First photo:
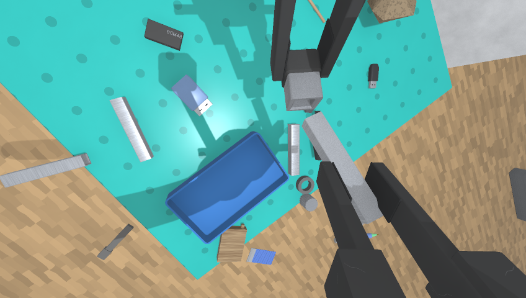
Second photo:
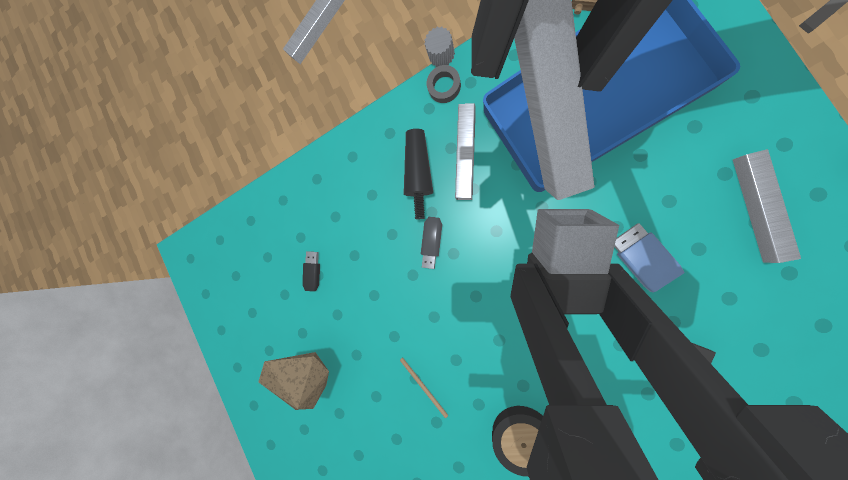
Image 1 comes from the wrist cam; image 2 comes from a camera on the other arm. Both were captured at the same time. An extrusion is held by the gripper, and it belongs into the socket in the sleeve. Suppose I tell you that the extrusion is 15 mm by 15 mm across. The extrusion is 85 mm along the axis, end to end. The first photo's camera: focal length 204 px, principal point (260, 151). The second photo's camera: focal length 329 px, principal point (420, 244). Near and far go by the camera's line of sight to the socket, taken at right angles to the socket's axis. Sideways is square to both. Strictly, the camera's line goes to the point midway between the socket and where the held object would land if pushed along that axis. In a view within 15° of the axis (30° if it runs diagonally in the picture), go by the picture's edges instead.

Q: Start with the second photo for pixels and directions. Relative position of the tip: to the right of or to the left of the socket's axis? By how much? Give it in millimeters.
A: Left, 4.6 mm
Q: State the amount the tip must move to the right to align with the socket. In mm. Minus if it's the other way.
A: 4.6
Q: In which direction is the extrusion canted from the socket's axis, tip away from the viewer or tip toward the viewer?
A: Away
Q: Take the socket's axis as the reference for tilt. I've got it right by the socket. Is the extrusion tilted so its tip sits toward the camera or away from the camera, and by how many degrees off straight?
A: Tip away from the camera, 16°
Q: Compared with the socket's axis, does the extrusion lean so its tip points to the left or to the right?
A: Right
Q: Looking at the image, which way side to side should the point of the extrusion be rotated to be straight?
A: Left
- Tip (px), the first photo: (311, 119)
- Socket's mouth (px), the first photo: (303, 104)
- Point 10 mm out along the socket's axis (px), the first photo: (305, 116)
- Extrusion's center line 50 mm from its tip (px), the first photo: (344, 174)
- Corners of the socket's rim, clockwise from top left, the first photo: (295, 101), (316, 99), (310, 107), (291, 109)
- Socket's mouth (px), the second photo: (575, 216)
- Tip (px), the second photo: (568, 187)
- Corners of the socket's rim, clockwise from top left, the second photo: (549, 211), (585, 211), (604, 222), (564, 222)
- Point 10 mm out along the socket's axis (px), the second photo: (579, 193)
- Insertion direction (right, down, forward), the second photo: [0.00, 0.93, 0.37]
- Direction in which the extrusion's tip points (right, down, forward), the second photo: [0.35, 0.82, 0.46]
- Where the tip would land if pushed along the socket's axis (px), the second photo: (563, 216)
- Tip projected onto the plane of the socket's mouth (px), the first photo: (309, 104)
